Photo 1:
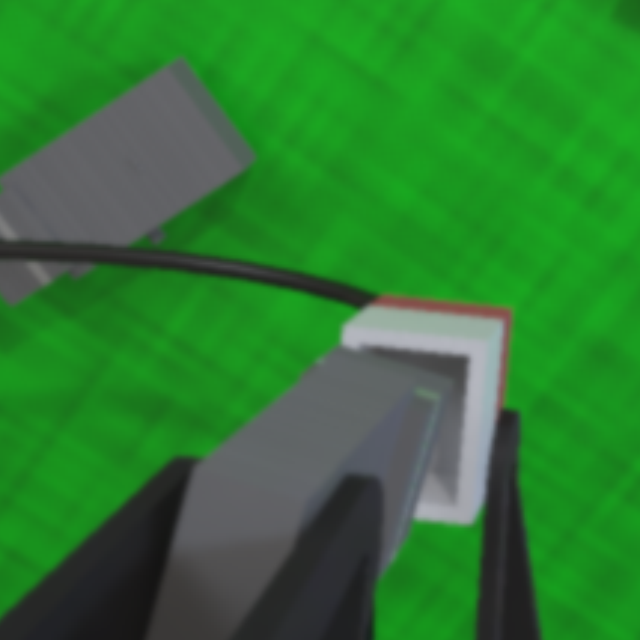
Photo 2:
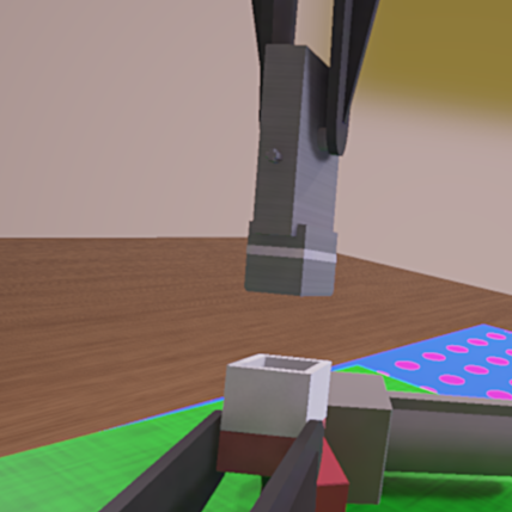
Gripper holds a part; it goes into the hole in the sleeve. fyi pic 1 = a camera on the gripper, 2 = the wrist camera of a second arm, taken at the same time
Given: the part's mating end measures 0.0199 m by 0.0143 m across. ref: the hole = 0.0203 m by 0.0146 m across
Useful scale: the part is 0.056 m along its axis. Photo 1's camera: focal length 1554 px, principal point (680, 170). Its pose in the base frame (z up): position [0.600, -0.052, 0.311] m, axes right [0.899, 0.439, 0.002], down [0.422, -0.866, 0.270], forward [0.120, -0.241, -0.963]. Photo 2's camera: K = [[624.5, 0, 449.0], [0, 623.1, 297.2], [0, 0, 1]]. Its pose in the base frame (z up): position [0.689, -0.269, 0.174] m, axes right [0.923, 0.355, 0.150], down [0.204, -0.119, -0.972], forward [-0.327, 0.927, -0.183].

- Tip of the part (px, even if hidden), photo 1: (376, 437)
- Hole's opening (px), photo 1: (407, 425)
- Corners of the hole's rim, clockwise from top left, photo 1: (358, 343), (470, 355), (456, 507), (345, 495)
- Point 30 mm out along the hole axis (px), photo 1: (353, 494)
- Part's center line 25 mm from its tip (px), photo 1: (317, 504)
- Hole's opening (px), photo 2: (283, 363)
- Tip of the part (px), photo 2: (290, 293)
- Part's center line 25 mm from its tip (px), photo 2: (298, 192)
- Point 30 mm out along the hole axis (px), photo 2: (295, 240)
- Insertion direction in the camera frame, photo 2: [-0.10, 0.99, 0.01]
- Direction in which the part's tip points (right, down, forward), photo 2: [-0.08, 1.00, 0.02]
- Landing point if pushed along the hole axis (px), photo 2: (283, 361)
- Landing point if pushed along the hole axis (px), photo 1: (405, 403)

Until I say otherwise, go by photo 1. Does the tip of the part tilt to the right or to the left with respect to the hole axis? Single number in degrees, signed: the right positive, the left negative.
1

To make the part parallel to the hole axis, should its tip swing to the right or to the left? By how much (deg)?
1° left

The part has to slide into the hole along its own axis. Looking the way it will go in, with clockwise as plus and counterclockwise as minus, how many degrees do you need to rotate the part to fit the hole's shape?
-11°

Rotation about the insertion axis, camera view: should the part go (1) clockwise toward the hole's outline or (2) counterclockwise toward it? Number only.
2

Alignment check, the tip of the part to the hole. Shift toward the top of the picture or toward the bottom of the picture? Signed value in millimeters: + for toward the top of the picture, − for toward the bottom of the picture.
-2.9

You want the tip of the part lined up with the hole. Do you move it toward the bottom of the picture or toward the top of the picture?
Down

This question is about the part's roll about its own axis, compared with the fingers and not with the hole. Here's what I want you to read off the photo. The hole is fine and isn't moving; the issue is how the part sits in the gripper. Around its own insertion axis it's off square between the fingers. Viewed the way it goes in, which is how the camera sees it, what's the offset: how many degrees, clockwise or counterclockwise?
11 degrees clockwise
